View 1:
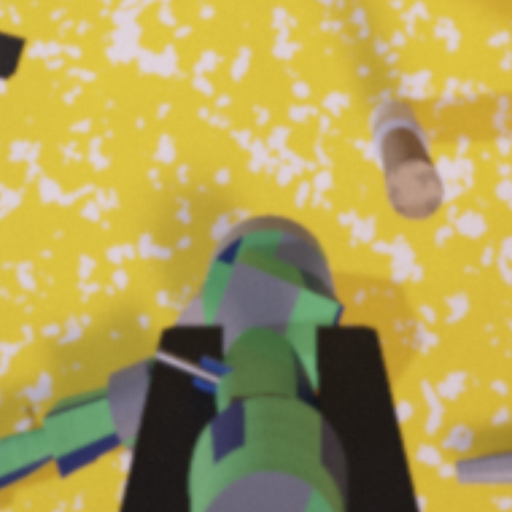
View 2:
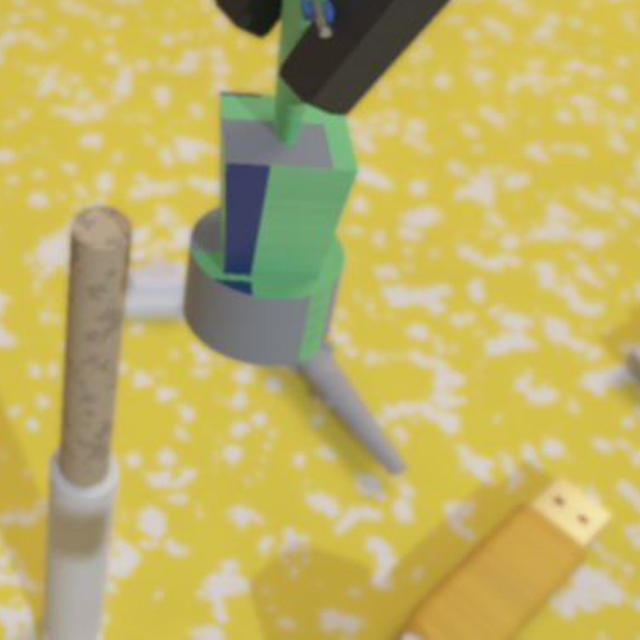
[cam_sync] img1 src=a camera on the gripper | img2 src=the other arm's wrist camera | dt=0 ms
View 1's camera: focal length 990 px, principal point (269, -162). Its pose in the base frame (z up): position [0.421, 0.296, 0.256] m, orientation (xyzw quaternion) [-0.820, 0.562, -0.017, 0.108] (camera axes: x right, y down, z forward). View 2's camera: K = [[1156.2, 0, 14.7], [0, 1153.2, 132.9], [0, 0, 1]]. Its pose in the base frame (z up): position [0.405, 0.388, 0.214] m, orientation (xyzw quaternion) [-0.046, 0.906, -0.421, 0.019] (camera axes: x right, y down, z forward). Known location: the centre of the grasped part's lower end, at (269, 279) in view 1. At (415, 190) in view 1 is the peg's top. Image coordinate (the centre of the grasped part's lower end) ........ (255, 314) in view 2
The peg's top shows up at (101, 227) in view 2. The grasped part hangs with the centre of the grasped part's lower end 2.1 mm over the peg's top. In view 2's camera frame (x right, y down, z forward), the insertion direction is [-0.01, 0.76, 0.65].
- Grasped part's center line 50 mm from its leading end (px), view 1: (269, 428)
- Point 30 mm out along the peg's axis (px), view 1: (428, 231)
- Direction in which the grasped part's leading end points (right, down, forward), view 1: [0.00, 0.17, 0.98]
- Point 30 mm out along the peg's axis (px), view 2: (116, 36)
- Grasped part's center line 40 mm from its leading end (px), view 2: (304, 12)
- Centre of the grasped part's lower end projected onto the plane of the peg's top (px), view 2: (253, 325)
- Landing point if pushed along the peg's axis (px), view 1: (270, 275)
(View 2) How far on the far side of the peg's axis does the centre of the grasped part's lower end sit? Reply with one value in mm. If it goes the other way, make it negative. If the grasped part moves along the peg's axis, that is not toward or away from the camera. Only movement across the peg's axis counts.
-12.7
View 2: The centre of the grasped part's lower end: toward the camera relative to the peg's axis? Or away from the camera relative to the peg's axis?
Toward
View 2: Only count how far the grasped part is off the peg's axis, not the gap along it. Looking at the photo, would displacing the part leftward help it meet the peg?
Yes
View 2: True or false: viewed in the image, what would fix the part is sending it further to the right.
False
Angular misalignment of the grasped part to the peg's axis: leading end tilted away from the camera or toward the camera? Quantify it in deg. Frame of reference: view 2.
Toward, 5 degrees
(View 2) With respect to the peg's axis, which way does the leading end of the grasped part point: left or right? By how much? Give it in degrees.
Right, 1 degree
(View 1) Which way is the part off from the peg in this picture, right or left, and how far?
Left, 20.4 mm
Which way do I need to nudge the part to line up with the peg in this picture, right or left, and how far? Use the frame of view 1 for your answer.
Right, 20.4 mm
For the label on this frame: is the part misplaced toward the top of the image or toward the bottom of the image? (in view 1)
Bottom
